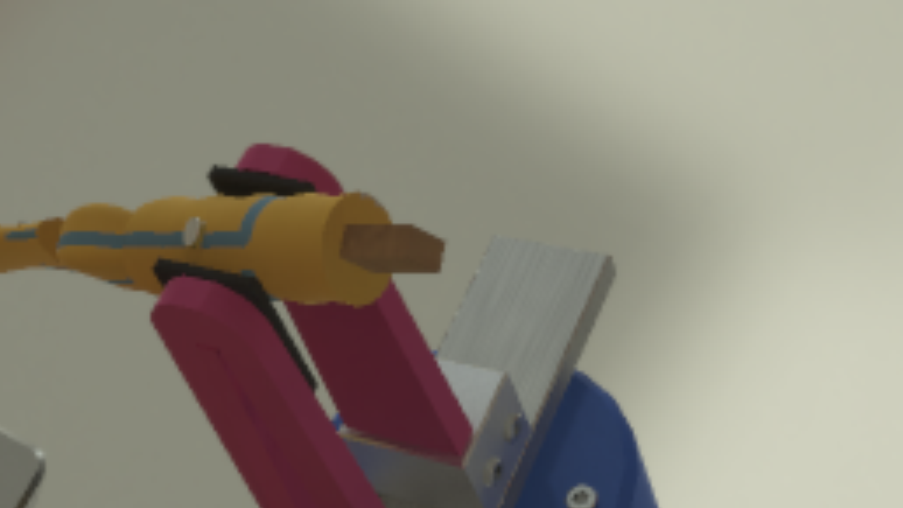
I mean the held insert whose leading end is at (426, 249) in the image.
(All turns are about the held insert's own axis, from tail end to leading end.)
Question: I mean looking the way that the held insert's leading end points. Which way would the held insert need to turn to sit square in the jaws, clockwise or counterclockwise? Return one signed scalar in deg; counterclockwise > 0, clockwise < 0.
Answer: 22
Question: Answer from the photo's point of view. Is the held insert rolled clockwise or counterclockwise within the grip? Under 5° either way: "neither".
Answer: counterclockwise
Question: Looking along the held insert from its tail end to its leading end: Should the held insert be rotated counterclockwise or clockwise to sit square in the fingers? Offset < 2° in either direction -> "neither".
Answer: counterclockwise
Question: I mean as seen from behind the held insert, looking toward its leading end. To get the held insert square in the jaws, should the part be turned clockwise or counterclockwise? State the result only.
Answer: counterclockwise
